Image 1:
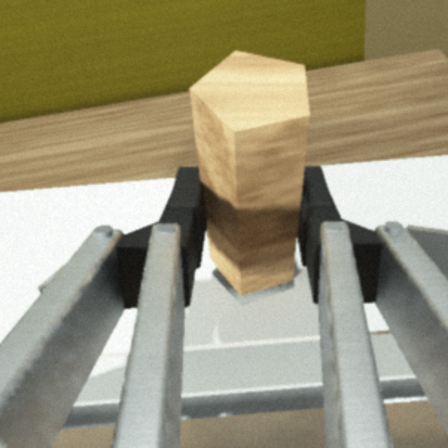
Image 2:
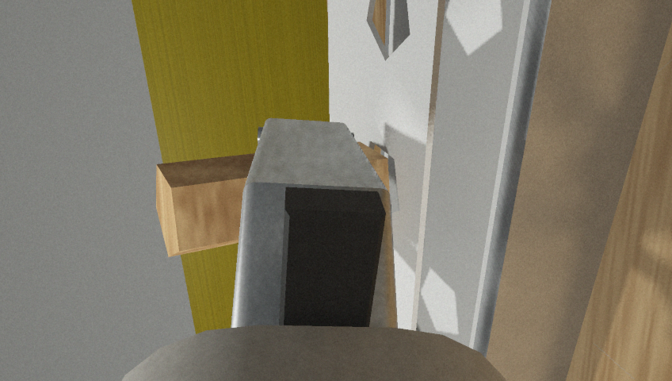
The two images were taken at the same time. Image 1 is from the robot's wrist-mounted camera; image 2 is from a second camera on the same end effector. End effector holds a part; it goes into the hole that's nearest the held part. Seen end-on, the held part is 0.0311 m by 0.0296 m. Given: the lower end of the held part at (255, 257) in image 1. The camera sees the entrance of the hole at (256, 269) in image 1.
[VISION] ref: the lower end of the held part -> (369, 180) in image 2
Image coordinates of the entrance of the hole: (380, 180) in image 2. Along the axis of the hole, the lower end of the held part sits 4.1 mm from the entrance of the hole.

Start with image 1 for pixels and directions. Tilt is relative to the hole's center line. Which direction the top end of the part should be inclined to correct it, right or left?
It should be inclined to the left.

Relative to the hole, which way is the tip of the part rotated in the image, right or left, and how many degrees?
Left, 5 degrees

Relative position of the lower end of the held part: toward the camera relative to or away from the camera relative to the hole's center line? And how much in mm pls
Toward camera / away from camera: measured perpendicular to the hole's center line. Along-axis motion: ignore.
2.0 mm away

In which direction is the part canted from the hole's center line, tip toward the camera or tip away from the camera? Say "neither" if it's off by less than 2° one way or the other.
Away

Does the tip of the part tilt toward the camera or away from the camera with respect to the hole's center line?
Away
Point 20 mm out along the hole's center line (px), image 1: (249, 231)
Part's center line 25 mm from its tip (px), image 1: (255, 216)
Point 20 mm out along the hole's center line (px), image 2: (334, 190)
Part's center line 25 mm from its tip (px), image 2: (314, 189)
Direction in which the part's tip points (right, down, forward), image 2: [0.86, -0.14, 0.49]
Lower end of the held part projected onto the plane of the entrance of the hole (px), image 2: (378, 178)
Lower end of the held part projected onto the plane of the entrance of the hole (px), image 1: (256, 264)
